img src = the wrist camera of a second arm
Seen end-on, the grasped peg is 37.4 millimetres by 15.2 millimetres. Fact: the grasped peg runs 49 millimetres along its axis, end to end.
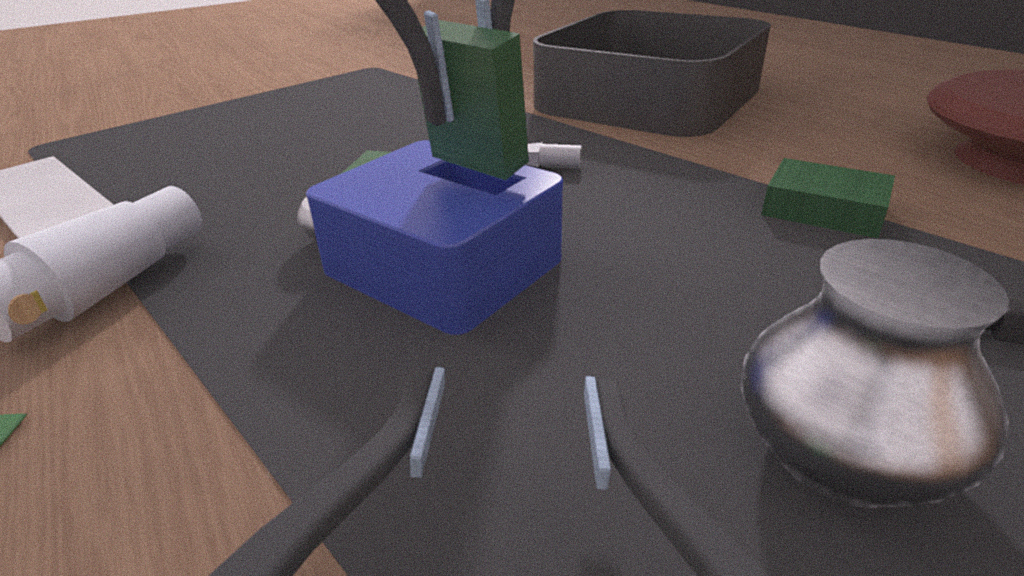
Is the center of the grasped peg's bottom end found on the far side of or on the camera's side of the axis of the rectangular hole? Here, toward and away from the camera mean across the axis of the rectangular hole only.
Camera's side
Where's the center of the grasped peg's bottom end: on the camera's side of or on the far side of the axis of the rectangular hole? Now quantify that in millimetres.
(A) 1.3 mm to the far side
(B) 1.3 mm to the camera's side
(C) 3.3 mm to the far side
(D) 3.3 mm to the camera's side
D
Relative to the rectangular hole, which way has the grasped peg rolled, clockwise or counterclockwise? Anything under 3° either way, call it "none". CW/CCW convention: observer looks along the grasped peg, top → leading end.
none
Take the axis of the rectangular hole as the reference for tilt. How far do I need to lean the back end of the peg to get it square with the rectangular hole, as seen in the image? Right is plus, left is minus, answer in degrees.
4°
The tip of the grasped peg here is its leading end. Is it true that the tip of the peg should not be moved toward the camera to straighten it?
No
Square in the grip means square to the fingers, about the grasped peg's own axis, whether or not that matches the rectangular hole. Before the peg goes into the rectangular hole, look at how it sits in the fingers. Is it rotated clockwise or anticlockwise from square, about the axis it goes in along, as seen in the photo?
It's rotated anticlockwise from square.
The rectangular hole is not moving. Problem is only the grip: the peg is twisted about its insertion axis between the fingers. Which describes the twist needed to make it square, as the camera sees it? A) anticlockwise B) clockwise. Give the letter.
B
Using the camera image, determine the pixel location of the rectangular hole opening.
(471, 174)
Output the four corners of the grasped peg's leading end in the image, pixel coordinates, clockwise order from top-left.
(432, 156), (456, 140), (529, 162), (505, 180)
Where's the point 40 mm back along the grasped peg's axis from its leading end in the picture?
(466, 59)
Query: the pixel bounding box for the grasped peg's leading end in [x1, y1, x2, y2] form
[432, 140, 529, 180]
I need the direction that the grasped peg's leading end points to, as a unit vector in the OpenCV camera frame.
[0.09, 0.75, 0.66]
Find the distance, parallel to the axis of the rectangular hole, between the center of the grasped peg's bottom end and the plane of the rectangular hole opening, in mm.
7.5 mm
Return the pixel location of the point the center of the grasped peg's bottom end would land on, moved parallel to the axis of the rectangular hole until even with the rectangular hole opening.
(480, 176)
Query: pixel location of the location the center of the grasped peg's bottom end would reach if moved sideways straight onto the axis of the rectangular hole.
(469, 156)
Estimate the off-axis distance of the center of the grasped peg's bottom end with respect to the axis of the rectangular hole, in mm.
5.0 mm
